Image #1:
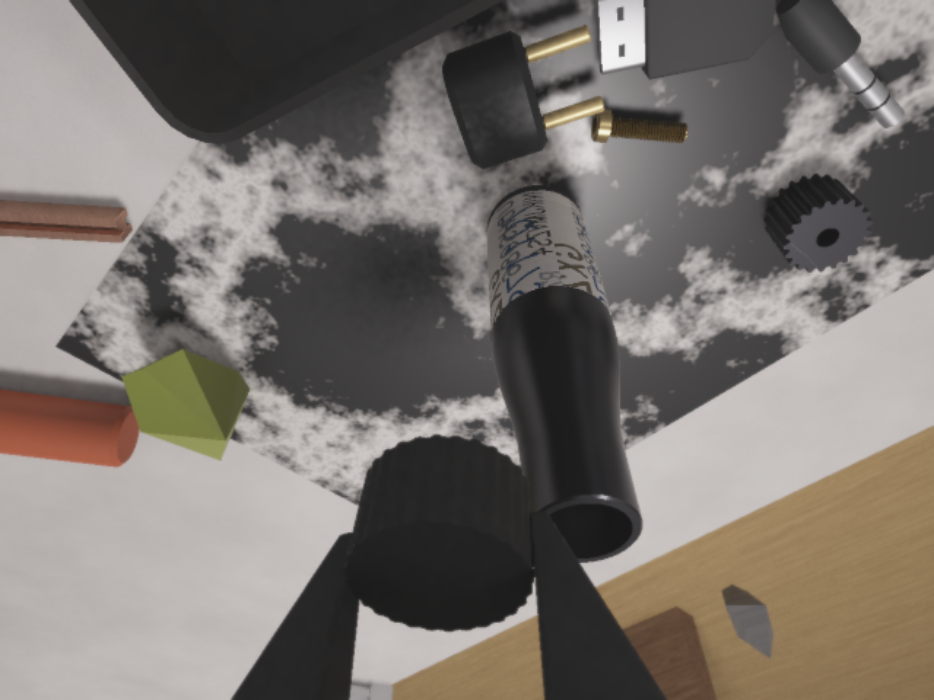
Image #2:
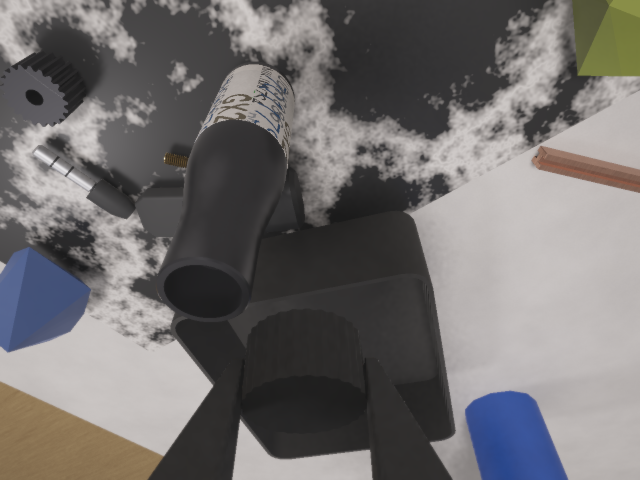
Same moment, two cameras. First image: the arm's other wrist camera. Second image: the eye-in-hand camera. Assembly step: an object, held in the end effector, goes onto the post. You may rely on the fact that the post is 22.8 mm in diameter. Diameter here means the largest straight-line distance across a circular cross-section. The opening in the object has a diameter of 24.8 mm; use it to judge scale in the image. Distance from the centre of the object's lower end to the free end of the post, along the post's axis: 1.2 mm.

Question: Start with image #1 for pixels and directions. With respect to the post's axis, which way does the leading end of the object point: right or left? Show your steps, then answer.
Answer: Leading end at (447, 494)
10 mm back along its center line: (442, 541)
If it were straight, that would be at (445, 543)
The difference has a component of 2.6 px left
At about 5.94 px/mm, that's 2.6 / 5.94 = 0.4 mm
Its back end leans asin(0.4 / 10) = 2° that way, so its leading end points right
Answer: right

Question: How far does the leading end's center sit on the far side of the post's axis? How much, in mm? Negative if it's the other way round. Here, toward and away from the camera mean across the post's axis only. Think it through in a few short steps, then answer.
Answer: Image #1: leading end at (447, 494), post at (584, 532)
Image #2: leading end at (304, 343), post at (203, 293)
Let g be the gap along the axis, d the offset away from image #1's camera, and s the offset to the right in image #1
s ≈ -25.1 mm
In image #1 it looks -9.3 mm out along the axis: 0.84 g + 0.54 d + 0.06 s = -9.3
In image #2 it looks 6.6 mm out along the axis: 0.75 g - 0.63 d + 0.18 s = 6.6
Solving: g = 1.2 mm, d = -16.3 mm
Answer: -16.3

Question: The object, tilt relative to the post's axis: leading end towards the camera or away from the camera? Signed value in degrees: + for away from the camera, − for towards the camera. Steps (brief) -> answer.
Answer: If it were straight, the object would be seen about 53° from end-on
It's seen about 50° from end-on
Its back end leans 53 - 50 = 3° towards the camera, so its leading end points away from the camera
Answer: 3

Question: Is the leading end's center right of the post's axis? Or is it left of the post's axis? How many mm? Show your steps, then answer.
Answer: Leading end at (447, 494), post at (584, 532)
Gap along the axis ≈ 1.2 mm
Pushed straight on, it lands at (447, 488)
Its miss has a component of 133.4 px left
Scale that way ≈ 5.32 px/mm
Offset = 133.4 / 5.32 = 25.1 mm
Answer: 25.1 mm left
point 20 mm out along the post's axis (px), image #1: (600, 633)
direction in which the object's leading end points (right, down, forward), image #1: [0.05, -0.60, 0.80]
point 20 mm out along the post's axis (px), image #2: (183, 365)
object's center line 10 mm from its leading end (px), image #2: (304, 377)
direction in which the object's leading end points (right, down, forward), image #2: [-0.04, -0.69, 0.72]
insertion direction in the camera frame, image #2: [0.00, -0.64, 0.77]
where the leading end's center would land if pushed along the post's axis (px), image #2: (304, 339)
